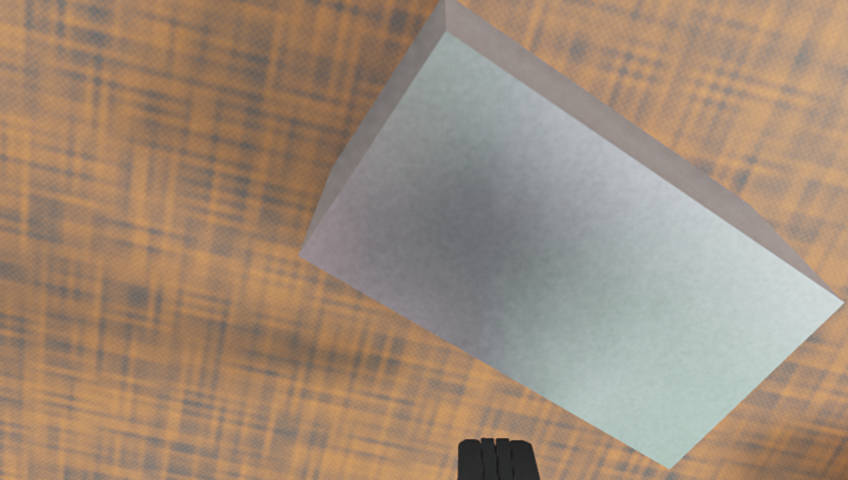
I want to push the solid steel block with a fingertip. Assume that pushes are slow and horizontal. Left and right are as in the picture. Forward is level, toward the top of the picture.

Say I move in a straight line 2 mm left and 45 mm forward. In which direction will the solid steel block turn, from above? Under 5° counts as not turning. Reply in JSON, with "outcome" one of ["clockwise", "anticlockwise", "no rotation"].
{"outcome": "clockwise"}
